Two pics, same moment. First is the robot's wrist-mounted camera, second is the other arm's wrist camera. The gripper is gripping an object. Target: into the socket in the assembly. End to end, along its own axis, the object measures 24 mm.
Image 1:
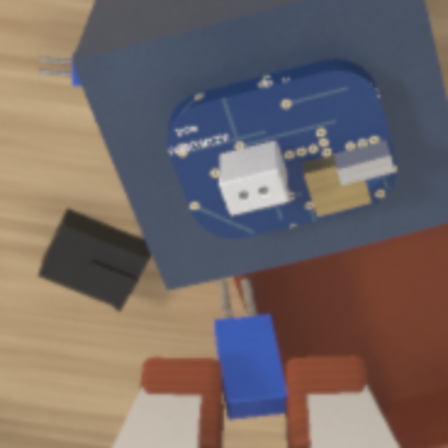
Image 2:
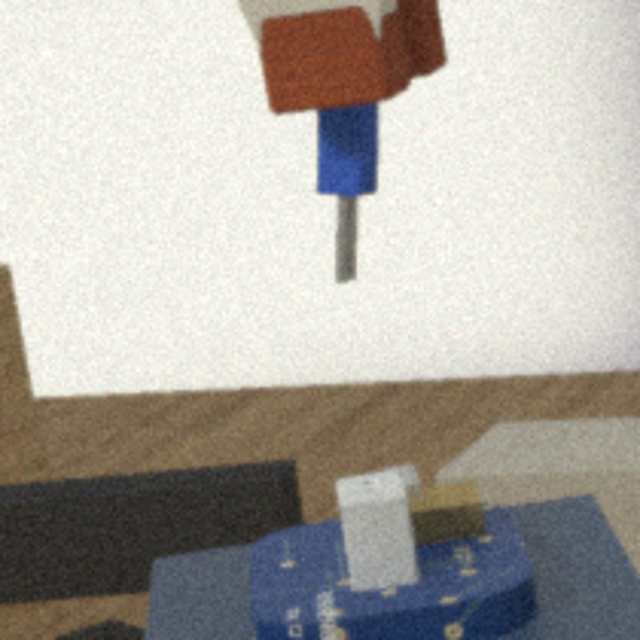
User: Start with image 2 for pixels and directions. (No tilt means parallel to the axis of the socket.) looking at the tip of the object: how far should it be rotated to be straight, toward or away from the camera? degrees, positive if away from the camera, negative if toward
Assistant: +5°
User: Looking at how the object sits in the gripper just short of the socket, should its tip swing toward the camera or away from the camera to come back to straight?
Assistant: Its tip should swing 5° away from the camera.
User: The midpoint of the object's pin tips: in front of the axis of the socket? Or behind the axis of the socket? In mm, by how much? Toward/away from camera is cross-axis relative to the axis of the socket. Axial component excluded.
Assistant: in front, 3.6 mm
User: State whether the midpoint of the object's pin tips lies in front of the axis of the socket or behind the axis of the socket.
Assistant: in front
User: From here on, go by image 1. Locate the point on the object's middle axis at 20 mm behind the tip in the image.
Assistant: (253, 385)
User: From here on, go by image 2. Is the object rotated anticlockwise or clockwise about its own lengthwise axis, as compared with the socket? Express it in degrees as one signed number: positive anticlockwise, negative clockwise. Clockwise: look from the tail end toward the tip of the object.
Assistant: -16
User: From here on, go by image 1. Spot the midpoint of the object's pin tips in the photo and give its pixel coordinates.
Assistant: (234, 282)
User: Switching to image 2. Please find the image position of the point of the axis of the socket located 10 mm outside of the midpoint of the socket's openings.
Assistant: (357, 394)
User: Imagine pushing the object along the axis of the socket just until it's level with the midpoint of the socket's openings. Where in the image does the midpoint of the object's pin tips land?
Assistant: (376, 493)
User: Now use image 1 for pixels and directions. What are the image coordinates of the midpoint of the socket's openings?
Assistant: (254, 193)
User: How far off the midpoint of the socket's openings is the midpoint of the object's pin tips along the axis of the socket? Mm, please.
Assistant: 22.7 mm
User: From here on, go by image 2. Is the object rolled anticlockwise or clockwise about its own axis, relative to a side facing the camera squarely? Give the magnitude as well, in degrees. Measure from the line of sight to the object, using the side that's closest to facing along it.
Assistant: Can't tell exactly from this view: probably between 30° clockwise and 0°. A closer look or another angle would help.
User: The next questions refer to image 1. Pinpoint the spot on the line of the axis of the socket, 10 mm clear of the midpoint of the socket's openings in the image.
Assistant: (255, 227)
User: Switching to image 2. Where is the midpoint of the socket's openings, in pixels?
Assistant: (370, 485)
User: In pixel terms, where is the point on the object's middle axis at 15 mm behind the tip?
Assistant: (348, 134)
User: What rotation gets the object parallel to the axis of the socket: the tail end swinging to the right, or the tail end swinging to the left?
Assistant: left
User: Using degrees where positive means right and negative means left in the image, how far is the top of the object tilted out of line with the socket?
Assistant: 9°
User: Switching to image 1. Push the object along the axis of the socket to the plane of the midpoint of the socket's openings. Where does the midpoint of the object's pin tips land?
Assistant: (234, 200)
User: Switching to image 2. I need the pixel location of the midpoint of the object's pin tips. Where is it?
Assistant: (345, 281)
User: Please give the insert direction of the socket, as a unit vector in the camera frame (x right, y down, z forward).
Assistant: [0.10, 0.96, 0.26]
